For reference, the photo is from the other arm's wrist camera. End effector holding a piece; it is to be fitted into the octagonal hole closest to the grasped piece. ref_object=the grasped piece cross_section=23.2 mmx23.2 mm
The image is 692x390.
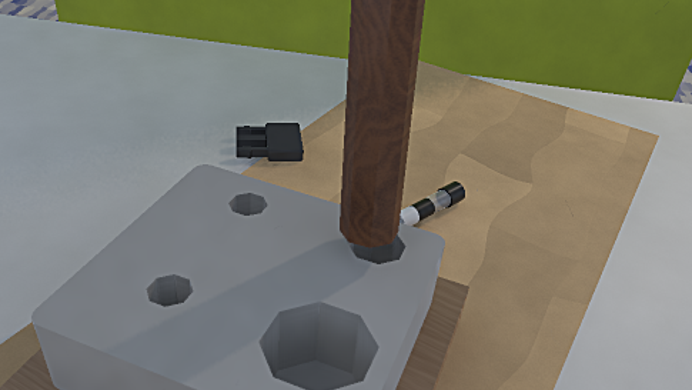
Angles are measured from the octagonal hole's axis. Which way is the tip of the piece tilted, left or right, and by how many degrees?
Right, 3 degrees
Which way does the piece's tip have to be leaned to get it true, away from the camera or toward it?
Away
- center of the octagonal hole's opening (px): (376, 244)
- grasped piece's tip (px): (368, 230)
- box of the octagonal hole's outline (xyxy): [348, 227, 404, 263]
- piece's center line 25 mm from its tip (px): (373, 179)
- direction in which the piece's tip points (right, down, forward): [-0.05, 0.83, 0.56]
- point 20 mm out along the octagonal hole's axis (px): (382, 207)
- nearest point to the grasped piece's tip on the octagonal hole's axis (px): (378, 230)
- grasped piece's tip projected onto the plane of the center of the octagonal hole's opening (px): (366, 244)
